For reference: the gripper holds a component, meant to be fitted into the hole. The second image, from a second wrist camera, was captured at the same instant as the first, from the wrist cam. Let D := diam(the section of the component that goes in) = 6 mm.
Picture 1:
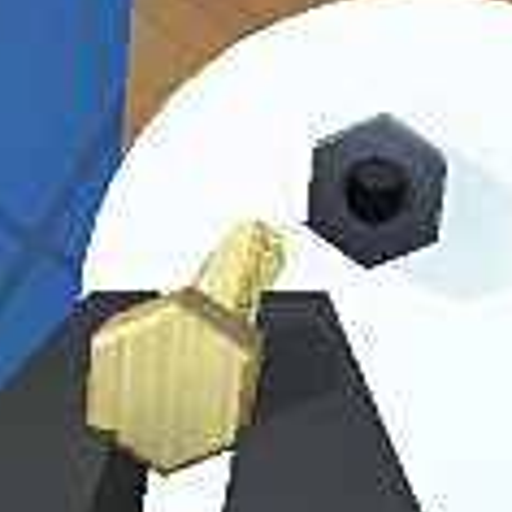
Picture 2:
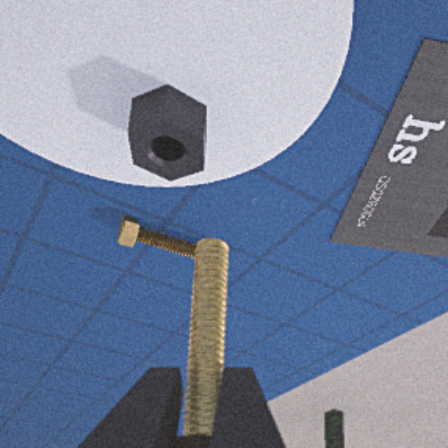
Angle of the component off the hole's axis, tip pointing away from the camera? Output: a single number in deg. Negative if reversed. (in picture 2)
0

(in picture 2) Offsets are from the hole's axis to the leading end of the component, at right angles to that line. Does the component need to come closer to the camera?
No.

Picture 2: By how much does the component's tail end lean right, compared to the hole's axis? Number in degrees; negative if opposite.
0

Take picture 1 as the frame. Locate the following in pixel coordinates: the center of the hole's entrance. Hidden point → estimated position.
[375, 196]

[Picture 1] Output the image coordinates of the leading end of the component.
[254, 251]

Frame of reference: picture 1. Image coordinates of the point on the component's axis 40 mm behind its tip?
[172, 387]

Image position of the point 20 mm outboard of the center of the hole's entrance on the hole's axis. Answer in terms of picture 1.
[369, 231]

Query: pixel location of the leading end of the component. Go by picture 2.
[212, 246]

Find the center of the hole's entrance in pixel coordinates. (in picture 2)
[167, 152]

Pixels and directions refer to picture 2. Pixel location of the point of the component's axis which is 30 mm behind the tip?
[203, 406]

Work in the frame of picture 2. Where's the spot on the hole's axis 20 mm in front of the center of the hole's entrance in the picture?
[158, 238]

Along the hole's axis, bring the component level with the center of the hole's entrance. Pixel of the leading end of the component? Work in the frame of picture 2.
[218, 147]

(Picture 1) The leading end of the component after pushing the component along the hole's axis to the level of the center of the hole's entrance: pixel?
[279, 208]
